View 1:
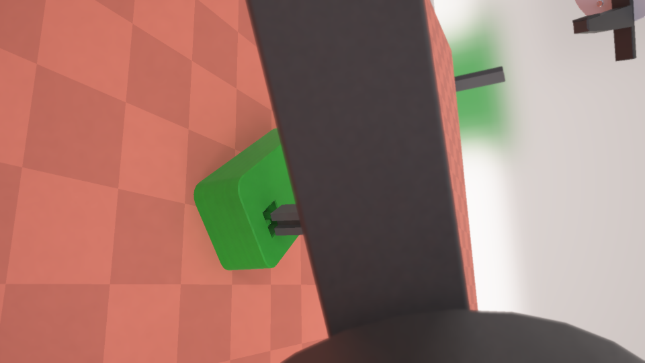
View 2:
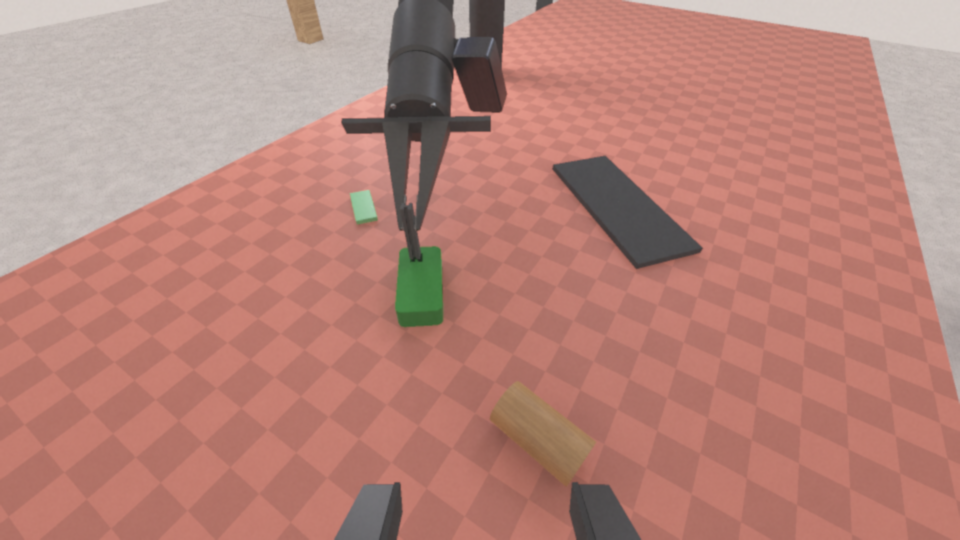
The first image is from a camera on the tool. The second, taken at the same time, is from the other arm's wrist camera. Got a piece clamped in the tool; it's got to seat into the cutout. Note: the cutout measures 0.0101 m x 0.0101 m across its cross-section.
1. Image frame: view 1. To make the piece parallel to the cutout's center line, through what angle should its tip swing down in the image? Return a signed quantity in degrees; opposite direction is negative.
3
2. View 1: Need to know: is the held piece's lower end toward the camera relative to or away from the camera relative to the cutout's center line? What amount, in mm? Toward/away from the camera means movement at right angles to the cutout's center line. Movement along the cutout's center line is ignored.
away, 0.1 mm
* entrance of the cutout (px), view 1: (273, 218)
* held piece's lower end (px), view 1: (278, 220)
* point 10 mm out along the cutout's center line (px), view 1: (296, 215)
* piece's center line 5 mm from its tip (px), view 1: (289, 219)
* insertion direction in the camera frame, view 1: [-0.89, 0.13, 0.43]
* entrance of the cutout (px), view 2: (416, 257)
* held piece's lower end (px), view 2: (415, 255)
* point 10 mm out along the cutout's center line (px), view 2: (415, 249)
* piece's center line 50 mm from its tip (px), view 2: (406, 208)
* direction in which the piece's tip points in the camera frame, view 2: [0.02, 0.71, 0.70]
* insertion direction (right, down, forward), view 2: [-0.02, 0.68, 0.73]
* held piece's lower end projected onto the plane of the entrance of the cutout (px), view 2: (415, 257)
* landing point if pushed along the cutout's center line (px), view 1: (274, 220)
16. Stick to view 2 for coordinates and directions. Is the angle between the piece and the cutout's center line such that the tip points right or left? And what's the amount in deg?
right, 2 deg
